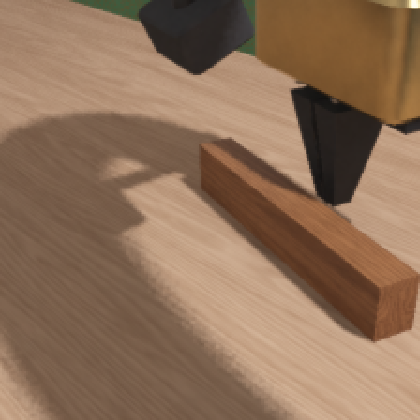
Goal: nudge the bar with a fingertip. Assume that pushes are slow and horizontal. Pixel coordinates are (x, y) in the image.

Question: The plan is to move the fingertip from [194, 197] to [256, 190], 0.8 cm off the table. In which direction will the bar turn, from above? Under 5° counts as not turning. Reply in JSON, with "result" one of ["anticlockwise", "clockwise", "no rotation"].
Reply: {"result": "clockwise"}

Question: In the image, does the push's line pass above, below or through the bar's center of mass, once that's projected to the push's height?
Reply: Above it

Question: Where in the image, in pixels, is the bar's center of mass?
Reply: [290, 223]

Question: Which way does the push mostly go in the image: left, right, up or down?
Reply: right
